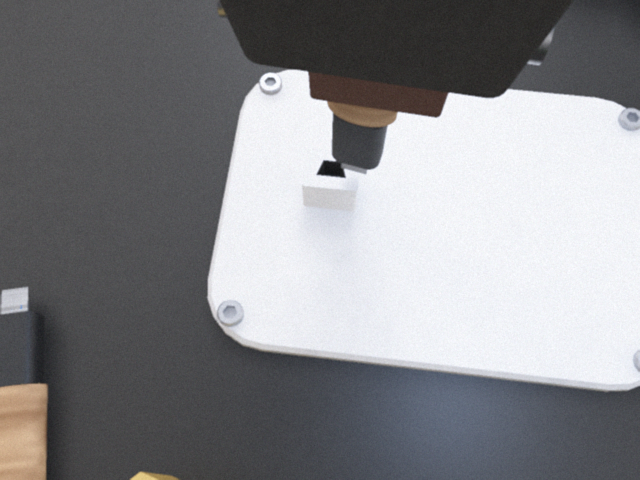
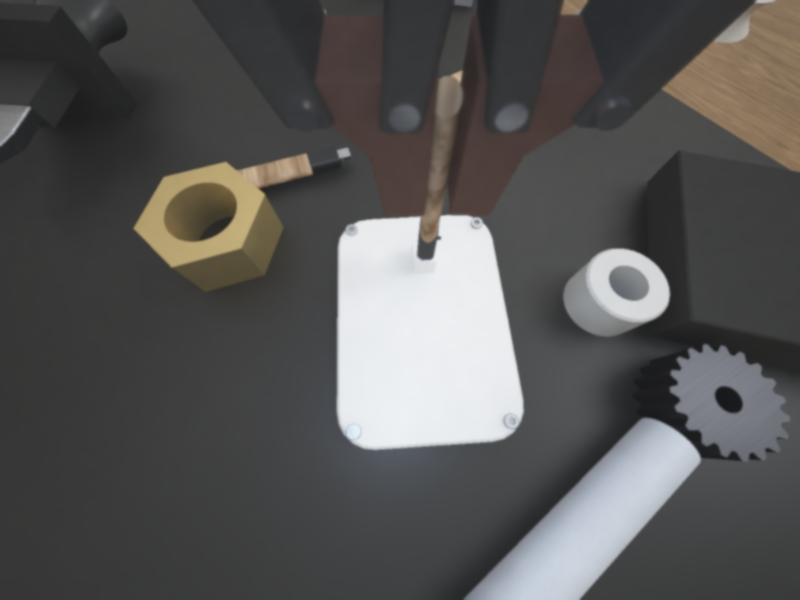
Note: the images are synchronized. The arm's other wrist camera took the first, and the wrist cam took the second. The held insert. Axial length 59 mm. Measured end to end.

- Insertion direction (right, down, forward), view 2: [0.00, 0.37, 0.93]
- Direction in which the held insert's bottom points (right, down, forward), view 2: [0.00, 0.37, 0.93]
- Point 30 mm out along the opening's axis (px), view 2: (431, 193)

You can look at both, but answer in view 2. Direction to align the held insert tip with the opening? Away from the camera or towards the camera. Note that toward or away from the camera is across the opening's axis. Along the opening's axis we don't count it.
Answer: Away

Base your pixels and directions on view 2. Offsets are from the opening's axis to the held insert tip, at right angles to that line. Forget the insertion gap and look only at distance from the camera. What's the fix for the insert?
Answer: Move it away from the camera.
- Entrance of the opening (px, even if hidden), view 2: (424, 249)

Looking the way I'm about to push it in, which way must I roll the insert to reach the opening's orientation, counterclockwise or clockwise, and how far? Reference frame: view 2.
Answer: Counterclockwise, 11°.

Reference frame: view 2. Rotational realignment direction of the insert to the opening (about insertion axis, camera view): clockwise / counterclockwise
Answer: counterclockwise
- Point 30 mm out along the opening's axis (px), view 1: (335, 66)
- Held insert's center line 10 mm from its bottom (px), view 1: (359, 136)
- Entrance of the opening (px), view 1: (331, 168)
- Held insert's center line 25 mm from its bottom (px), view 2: (431, 211)
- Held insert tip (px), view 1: (355, 165)
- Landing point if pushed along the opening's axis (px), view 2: (424, 260)
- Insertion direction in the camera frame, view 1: [0.00, 0.37, 0.93]
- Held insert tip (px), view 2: (425, 256)
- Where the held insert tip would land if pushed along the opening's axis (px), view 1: (355, 172)
